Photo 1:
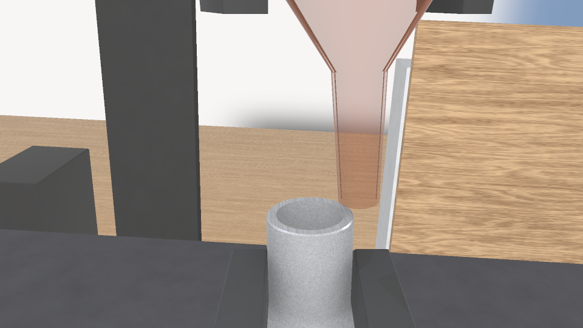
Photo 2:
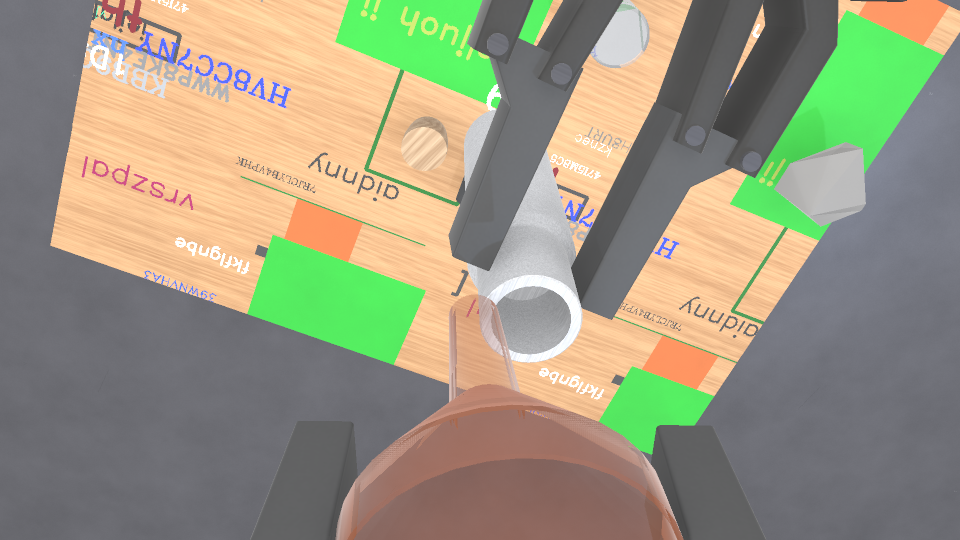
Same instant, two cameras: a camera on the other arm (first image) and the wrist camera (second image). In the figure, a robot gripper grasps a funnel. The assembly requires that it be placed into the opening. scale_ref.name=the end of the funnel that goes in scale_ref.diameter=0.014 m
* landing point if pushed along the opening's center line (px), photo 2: [473, 309]
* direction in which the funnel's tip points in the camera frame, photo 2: [-0.08, -0.46, 0.89]
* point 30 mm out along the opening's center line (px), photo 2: [543, 402]
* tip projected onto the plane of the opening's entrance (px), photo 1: [358, 209]
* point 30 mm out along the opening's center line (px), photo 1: [310, 106]

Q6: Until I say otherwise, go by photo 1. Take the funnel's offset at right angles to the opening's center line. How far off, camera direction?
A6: 4 mm too far from the camera.

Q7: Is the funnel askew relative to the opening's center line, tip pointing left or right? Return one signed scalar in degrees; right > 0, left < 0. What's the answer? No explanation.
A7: 2

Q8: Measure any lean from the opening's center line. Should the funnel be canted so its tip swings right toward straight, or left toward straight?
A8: Left
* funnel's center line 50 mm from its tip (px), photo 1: [359, 9]

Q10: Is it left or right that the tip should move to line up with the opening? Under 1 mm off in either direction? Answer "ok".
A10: left

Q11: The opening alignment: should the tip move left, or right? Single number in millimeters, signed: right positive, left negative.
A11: -13

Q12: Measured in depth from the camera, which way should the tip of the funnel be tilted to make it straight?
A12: Toward the camera
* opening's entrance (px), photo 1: [309, 214]
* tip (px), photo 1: [358, 199]
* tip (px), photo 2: [473, 316]
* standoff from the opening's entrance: 3 mm
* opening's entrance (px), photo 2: [531, 321]
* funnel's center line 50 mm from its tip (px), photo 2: [494, 468]
